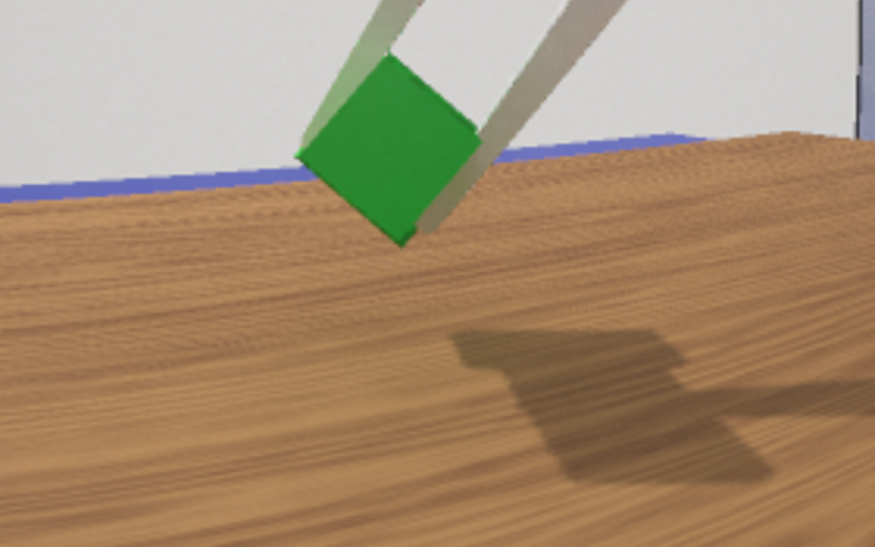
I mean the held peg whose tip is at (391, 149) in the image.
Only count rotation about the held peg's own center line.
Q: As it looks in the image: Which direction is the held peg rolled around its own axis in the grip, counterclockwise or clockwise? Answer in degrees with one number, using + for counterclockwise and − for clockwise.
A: -6
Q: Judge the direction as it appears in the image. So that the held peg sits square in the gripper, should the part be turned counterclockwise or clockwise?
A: counterclockwise
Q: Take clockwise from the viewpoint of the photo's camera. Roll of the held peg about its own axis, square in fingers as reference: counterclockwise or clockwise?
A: clockwise
